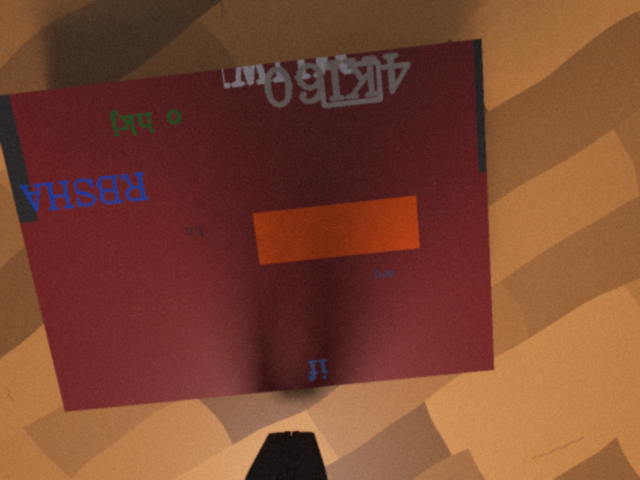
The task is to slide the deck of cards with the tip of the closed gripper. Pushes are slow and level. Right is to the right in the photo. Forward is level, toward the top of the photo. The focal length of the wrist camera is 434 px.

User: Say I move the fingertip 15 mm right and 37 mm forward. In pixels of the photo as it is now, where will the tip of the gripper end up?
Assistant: [350, 305]

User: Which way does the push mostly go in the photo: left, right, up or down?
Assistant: up

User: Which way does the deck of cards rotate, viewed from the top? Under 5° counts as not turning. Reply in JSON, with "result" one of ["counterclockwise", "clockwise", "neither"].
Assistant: {"result": "counterclockwise"}
